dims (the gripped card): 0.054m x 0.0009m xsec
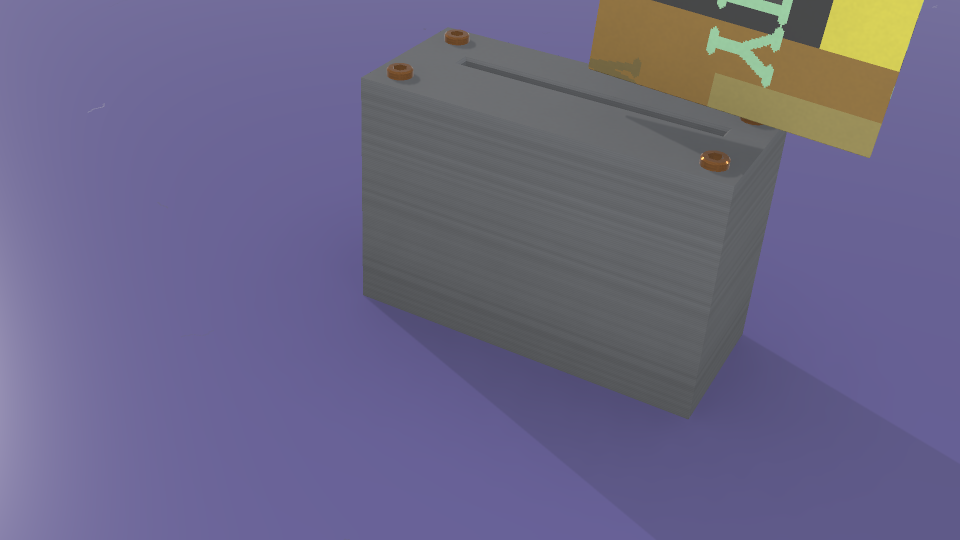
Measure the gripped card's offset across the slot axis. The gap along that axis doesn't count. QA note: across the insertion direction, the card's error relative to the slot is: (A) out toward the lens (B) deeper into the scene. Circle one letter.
A
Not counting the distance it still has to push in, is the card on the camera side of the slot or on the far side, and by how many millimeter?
On the camera side, 9.2 mm.
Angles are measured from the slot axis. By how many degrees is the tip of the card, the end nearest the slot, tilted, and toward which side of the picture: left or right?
3.3° to the left
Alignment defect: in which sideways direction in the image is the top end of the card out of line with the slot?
Right
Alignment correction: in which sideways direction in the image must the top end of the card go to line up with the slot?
Left
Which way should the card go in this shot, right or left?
It should go left.
